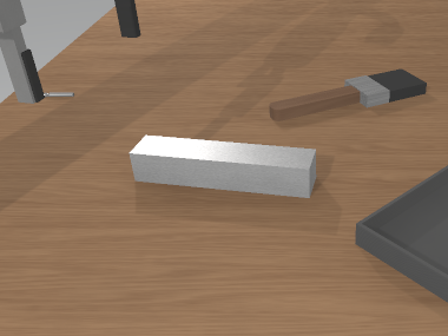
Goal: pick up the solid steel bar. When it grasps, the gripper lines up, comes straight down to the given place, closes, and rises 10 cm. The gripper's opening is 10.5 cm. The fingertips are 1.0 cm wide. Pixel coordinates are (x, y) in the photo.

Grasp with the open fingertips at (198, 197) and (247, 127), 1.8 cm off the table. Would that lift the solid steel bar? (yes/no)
yes
